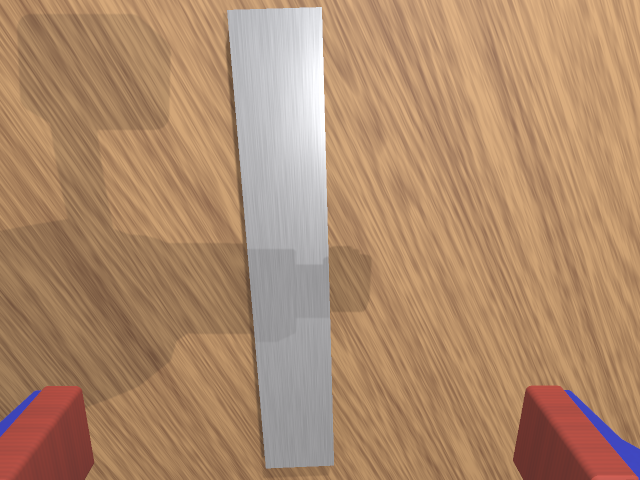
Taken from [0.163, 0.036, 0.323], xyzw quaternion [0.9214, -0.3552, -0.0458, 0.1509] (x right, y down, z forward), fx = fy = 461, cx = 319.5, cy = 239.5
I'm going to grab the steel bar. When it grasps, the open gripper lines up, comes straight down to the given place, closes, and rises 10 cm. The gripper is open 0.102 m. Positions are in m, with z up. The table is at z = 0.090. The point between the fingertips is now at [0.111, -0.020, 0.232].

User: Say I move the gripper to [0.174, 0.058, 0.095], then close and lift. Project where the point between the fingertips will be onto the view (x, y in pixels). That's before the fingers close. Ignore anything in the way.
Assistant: [294, 34]

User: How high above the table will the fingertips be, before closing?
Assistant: 0.005 m

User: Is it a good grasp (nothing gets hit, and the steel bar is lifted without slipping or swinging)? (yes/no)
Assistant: no
